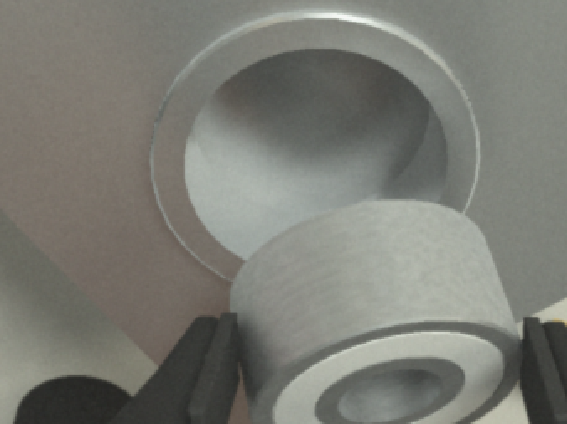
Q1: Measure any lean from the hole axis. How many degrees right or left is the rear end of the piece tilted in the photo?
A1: 6.1° right.
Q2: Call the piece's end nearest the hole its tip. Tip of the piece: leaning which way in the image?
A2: Left
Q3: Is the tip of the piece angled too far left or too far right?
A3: Too far left
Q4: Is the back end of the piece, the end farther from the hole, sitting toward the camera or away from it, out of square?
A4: Away from it
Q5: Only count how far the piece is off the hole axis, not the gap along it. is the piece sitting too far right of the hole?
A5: yes
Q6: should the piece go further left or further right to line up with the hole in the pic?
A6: further left
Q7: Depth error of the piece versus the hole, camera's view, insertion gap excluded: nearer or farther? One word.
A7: farther
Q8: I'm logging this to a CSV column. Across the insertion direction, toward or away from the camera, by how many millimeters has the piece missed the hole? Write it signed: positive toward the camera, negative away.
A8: -10
